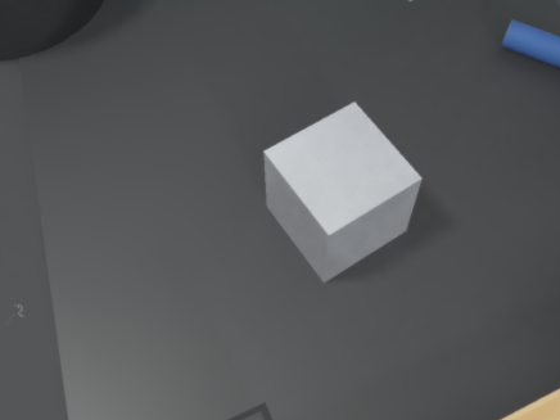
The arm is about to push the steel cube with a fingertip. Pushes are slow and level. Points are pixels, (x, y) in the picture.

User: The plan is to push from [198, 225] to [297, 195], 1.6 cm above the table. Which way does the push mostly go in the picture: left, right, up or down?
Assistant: right

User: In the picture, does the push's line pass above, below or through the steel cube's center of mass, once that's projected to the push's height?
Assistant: Above it

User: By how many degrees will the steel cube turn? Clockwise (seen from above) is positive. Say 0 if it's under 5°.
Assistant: 13
